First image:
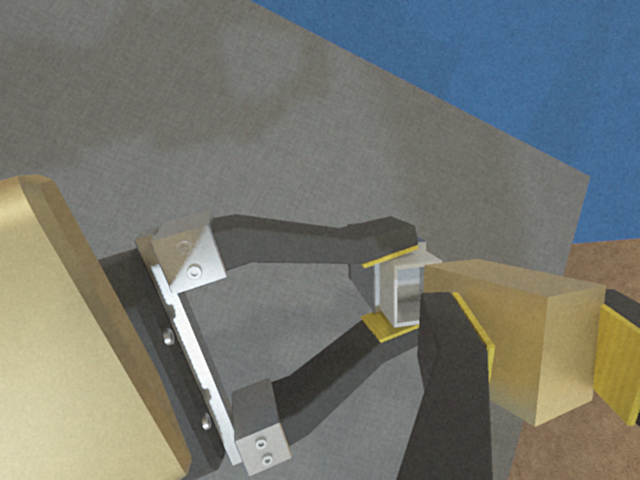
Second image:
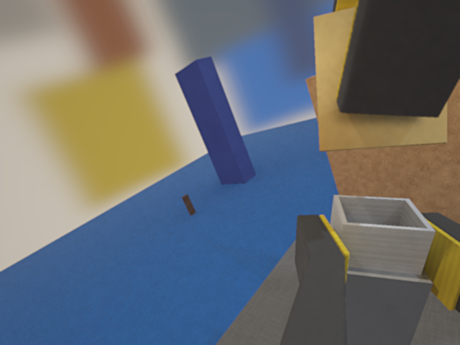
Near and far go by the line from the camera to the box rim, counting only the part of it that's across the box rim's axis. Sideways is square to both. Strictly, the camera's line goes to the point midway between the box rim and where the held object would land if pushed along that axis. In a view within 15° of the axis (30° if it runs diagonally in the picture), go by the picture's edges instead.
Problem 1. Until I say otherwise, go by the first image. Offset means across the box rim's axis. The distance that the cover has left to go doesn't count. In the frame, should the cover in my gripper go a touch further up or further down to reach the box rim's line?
down
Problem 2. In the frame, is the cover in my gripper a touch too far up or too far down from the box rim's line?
up
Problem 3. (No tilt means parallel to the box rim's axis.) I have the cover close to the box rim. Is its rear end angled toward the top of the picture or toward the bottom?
Top
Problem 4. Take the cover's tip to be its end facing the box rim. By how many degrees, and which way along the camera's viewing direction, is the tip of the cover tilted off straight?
9° toward the camera
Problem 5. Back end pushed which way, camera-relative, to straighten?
Toward the camera.
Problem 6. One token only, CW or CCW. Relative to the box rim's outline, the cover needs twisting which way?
CCW
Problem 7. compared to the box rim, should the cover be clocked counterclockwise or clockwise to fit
counterclockwise
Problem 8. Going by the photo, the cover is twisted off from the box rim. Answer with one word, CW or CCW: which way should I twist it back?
CCW
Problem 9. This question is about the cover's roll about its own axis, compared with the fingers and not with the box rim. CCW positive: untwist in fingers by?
+3°
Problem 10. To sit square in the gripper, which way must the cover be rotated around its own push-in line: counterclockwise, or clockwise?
It must be rotated counterclockwise, by 3 degrees.
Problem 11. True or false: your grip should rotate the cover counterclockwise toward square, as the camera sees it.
True
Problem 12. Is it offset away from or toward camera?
Toward
